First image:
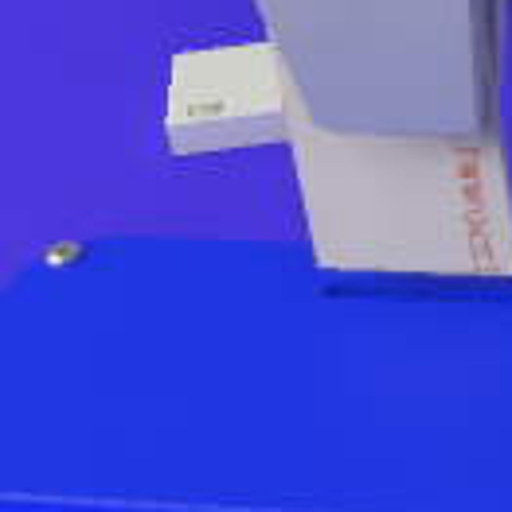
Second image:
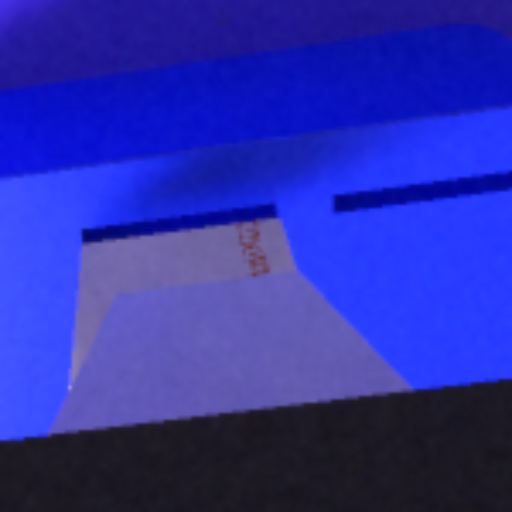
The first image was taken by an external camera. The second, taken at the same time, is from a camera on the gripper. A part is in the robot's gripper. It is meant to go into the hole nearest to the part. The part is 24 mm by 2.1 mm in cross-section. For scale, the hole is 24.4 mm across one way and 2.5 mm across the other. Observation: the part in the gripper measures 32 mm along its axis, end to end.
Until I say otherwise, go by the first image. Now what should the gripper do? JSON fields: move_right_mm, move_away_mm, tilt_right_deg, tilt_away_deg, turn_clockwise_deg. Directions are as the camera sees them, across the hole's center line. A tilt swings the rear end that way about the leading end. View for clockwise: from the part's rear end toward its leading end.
{"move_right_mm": -0.1, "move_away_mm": 0.1, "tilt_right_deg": 0, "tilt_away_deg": 0, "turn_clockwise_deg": 0}
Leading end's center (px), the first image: (422, 268)
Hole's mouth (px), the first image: (426, 294)
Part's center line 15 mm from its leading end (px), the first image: (400, 156)
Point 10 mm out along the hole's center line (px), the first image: (412, 221)
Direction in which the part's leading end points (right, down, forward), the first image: [0.11, 0.82, 0.56]
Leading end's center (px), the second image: (181, 238)
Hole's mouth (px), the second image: (179, 225)
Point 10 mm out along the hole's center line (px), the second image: (183, 261)
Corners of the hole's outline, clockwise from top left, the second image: (80, 229), (276, 202), (278, 221), (83, 247)
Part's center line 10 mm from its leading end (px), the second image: (185, 276)
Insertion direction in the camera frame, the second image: [0.04, -0.31, 0.95]
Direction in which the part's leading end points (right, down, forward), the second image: [0.04, -0.31, 0.95]
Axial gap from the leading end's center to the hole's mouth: 3.7 mm
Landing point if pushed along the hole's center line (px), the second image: (179, 225)
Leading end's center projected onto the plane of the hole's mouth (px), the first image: (427, 294)
